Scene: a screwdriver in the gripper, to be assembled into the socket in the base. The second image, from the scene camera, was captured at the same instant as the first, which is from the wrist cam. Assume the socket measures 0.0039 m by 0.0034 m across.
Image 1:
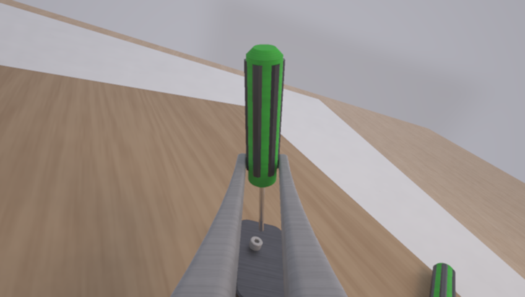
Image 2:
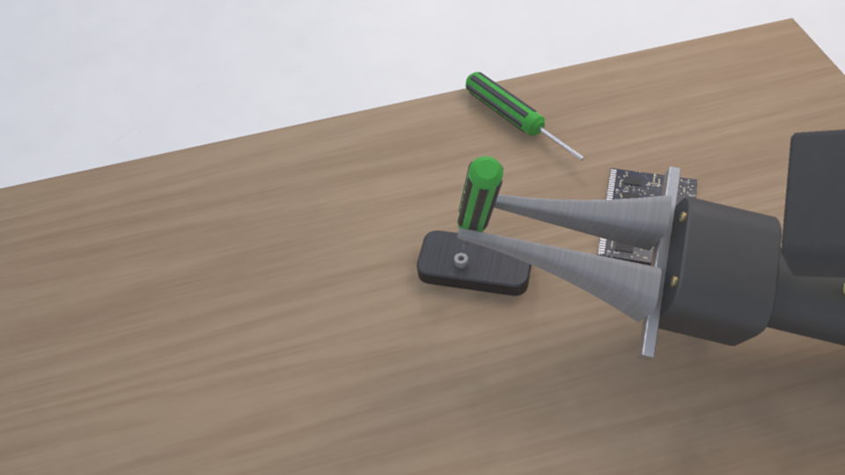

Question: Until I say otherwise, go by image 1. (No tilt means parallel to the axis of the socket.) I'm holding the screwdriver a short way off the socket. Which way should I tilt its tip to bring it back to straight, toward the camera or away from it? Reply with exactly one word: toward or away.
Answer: toward

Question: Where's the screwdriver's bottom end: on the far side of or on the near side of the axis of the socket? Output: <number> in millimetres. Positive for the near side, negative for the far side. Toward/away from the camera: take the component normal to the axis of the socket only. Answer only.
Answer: +2.8

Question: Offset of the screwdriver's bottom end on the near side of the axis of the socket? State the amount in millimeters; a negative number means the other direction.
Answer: +2.8

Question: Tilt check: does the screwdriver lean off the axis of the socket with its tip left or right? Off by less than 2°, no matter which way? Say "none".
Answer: Right

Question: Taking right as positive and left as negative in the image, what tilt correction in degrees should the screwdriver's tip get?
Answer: -14°

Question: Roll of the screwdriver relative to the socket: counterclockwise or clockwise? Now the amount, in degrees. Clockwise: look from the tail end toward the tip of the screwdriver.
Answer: Can't tell exactly from this view: probably between 25° clockwise and 25° counterclockwise. I'd look again from closer, or from another side.

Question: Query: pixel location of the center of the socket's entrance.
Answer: [256, 240]

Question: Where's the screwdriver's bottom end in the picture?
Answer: [261, 230]

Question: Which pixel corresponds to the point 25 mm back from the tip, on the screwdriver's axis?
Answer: [261, 201]

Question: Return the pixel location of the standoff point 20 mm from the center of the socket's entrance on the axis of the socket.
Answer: [266, 216]

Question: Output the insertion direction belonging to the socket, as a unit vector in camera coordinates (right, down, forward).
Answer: [-0.32, 0.87, 0.38]

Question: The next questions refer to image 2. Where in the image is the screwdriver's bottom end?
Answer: [464, 248]

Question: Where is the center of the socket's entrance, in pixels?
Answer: [461, 258]

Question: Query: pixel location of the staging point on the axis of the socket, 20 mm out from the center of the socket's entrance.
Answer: [459, 237]

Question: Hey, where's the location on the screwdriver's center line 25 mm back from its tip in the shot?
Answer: [468, 234]

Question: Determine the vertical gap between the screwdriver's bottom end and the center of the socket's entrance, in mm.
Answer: 11.1

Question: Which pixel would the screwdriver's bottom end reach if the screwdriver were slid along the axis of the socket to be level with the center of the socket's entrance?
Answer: [465, 259]

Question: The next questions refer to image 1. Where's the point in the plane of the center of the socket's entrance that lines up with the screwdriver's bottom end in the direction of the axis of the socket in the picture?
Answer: [255, 243]
